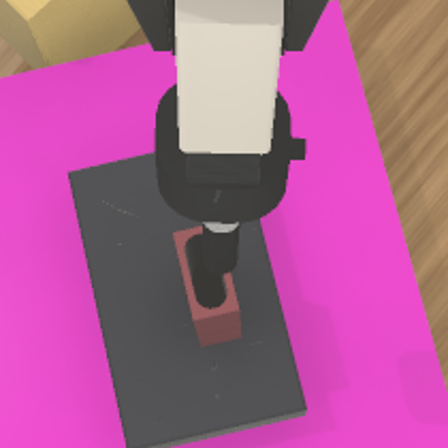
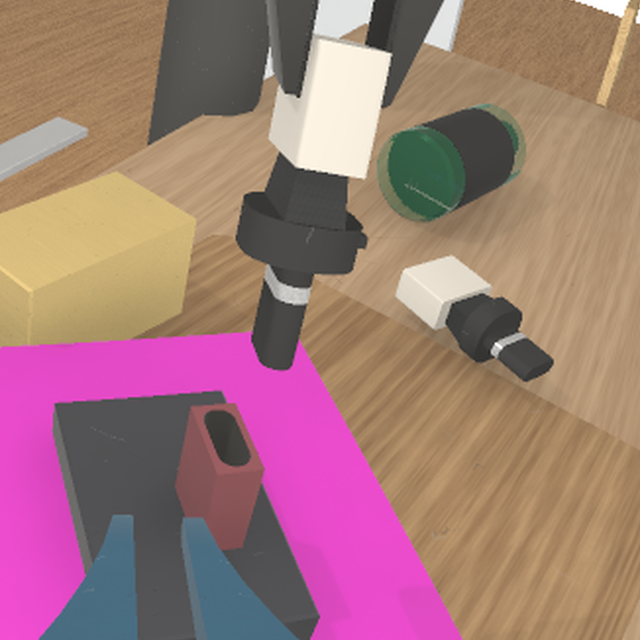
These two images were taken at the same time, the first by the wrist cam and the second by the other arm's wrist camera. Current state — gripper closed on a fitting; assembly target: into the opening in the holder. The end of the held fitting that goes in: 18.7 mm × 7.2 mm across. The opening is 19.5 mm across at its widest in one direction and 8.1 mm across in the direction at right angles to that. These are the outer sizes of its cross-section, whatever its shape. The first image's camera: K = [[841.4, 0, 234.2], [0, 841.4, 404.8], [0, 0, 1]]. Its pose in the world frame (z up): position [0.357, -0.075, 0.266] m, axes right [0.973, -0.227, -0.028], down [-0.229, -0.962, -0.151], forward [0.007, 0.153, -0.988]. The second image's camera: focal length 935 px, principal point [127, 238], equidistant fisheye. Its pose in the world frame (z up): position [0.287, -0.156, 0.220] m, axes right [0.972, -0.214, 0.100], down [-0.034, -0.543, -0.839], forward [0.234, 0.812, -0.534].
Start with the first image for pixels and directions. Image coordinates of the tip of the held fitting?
[220, 239]
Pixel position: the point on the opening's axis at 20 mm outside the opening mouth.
[200, 243]
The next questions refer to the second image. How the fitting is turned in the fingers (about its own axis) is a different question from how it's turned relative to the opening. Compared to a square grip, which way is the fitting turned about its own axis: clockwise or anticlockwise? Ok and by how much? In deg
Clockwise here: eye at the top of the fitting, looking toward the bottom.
0°
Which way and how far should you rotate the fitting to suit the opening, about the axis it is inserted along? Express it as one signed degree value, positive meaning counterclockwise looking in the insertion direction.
+13°
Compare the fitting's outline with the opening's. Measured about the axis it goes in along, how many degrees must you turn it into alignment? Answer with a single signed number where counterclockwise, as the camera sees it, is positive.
+13 degrees
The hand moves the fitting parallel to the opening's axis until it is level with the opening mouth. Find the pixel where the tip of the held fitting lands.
[247, 445]
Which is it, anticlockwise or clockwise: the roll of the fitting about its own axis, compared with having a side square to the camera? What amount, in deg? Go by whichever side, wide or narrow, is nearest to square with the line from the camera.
anticlockwise, 15°
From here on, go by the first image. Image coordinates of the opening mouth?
[205, 271]
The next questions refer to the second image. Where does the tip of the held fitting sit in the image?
[270, 353]
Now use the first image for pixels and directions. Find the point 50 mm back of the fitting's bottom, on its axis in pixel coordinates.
[226, 51]
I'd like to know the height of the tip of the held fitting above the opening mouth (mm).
28.3 mm
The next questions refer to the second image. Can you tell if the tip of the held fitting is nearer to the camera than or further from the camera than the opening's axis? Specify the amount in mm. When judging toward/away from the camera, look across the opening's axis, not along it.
nearer, 1.0 mm
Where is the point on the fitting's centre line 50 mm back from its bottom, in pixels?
[319, 129]
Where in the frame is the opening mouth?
[226, 437]
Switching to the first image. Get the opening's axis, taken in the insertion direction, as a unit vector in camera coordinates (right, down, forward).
[0.03, 0.15, 0.99]
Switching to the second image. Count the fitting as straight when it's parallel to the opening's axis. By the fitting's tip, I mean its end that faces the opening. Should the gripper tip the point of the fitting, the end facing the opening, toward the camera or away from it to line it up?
Away from it
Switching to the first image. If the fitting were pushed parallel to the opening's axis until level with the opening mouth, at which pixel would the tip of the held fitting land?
[225, 279]
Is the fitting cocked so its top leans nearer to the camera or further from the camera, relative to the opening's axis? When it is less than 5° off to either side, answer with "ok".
further
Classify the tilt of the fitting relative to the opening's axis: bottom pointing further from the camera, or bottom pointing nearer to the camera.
nearer
